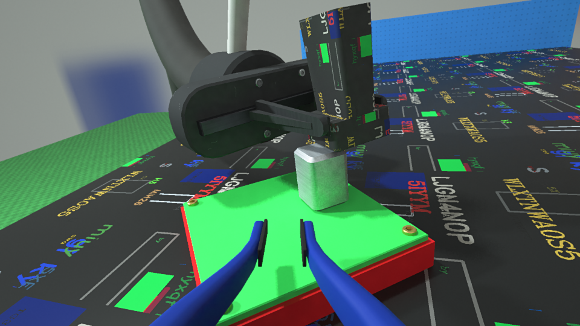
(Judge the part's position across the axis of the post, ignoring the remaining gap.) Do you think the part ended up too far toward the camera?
No
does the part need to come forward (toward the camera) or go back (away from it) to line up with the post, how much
forward, 11 mm
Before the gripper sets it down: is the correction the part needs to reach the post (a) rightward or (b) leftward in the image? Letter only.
b
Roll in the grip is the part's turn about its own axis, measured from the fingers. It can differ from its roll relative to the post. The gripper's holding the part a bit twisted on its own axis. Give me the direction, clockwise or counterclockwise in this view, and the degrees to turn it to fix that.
Counterclockwise, 15°
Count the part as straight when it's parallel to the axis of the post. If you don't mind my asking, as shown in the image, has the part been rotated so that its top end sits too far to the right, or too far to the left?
Its top end sits 4° too far to the left.
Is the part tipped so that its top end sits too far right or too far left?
left
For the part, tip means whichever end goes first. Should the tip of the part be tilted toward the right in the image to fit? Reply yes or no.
no
